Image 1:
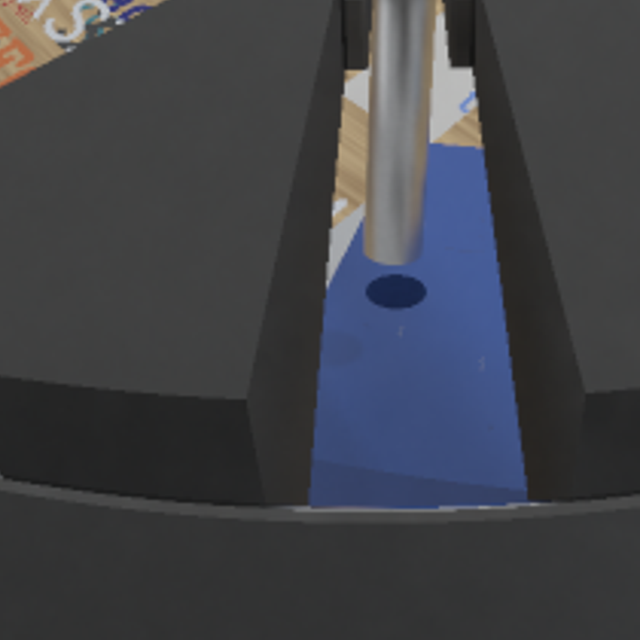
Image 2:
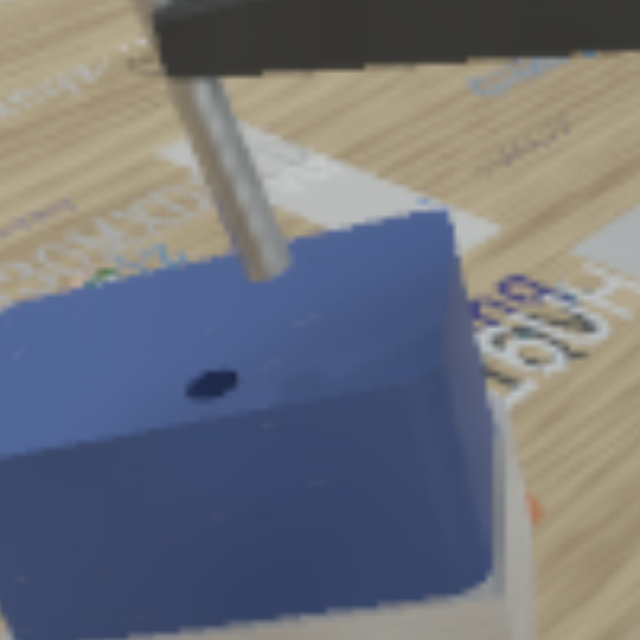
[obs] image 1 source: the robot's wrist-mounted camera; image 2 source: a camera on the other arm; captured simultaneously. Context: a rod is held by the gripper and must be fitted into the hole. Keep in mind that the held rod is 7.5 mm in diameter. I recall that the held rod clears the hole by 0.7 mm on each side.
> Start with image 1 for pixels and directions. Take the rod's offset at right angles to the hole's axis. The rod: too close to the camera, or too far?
Too close

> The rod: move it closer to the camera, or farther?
Farther

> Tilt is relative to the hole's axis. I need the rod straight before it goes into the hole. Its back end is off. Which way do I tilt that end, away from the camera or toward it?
Toward the camera.

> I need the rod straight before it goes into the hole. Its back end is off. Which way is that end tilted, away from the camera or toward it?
Away from the camera.

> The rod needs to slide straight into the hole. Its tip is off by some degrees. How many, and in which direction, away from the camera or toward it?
5 degrees, toward the camera.

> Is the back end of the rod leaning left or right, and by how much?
Right, 2°

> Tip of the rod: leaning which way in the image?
Left
